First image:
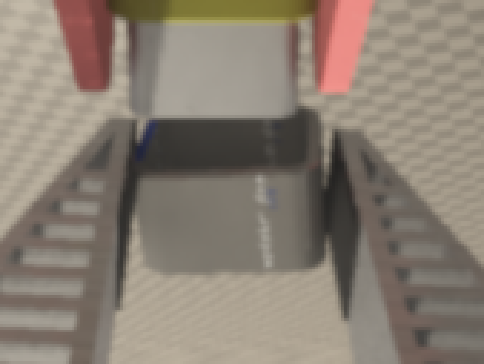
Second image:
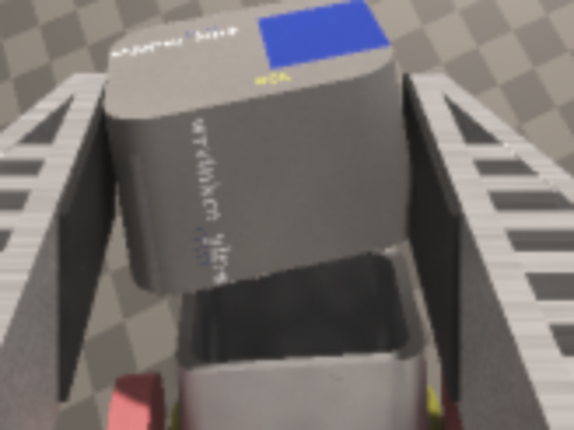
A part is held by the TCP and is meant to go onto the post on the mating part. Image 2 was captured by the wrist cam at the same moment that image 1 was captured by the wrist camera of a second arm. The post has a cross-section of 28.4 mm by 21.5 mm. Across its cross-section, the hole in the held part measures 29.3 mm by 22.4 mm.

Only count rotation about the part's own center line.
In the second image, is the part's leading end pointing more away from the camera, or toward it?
away
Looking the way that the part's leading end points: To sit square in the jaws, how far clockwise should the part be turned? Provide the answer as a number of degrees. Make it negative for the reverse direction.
+6
